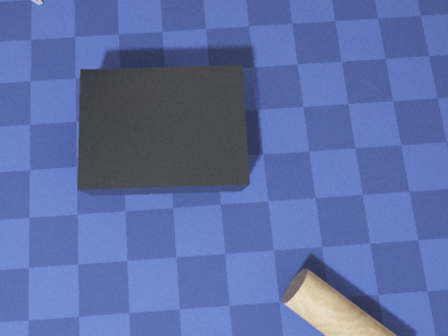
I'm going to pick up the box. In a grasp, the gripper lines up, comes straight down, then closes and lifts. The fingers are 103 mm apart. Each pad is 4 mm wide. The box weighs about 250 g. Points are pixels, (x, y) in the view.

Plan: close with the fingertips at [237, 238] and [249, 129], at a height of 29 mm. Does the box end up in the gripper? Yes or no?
No
